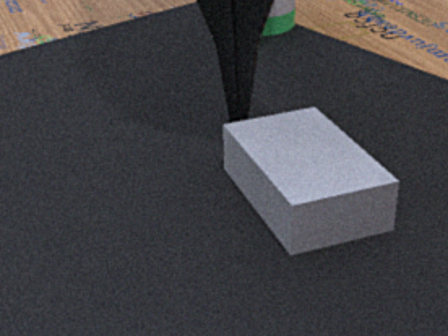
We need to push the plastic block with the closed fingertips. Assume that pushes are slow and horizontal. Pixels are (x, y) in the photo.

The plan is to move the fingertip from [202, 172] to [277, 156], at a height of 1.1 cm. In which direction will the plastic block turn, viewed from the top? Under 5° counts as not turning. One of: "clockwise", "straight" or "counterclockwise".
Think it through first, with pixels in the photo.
In the photo, it goes mostly right.
The center of mass is at [303, 174]. Projected to the push's height, it's at [303, 179].
The push's line passes above the center of mass.
Pushing right, above the center of mass, turns it clockwise.
Answer: clockwise
